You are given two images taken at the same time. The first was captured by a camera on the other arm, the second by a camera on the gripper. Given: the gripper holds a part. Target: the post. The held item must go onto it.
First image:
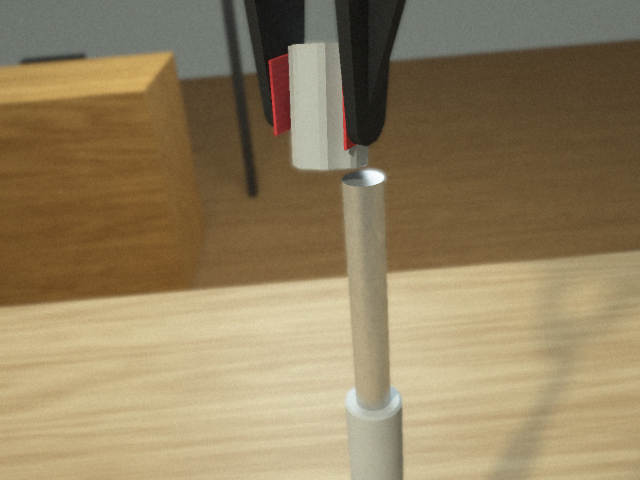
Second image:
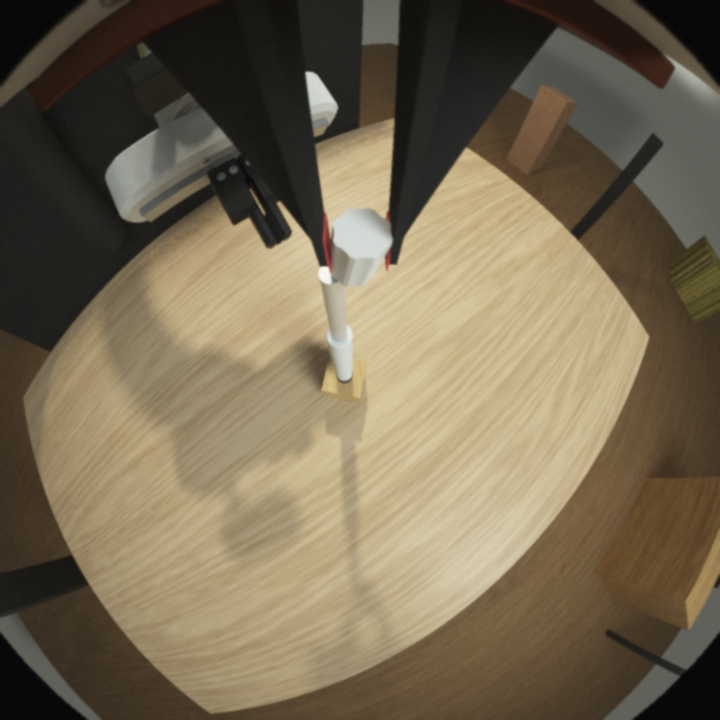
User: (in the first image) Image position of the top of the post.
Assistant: (362, 178)

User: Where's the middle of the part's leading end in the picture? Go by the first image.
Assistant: (330, 165)

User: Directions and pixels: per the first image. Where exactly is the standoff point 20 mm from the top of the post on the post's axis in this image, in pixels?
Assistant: (357, 71)

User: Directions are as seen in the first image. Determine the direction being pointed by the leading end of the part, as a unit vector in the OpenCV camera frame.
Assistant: [0.03, 0.97, 0.24]

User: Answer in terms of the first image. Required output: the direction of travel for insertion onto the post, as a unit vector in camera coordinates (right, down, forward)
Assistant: [0.08, 0.88, 0.47]

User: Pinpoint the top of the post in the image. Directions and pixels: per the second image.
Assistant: (331, 272)

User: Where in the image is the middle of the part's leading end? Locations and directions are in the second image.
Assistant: (352, 266)

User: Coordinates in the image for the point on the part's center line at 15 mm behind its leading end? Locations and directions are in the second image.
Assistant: (358, 244)

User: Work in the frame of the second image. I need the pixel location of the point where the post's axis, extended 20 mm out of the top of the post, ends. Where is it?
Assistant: (326, 230)

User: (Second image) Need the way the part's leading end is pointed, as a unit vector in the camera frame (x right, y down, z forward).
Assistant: [-0.13, 0.04, 0.99]

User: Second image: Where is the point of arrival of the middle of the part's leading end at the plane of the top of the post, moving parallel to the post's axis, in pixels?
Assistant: (352, 269)

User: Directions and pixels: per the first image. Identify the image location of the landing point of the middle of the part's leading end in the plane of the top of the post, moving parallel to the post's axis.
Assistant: (330, 174)

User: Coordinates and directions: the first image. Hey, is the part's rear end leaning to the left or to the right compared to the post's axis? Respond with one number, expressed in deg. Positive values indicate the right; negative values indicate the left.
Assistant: 3

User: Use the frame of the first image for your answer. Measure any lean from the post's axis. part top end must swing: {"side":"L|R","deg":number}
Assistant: {"side":"L","deg":3}

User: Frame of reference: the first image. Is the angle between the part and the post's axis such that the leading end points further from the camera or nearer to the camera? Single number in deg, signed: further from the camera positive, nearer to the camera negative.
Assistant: -14

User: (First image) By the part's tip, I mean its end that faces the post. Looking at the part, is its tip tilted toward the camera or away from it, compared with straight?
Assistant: toward

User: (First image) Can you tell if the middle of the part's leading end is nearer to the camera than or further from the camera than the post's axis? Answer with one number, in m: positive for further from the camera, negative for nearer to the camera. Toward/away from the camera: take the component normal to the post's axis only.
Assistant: 0.0027

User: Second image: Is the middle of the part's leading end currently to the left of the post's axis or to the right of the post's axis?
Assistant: Right

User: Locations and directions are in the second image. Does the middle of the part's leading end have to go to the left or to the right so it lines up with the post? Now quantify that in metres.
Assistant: Left, 0.0065 m
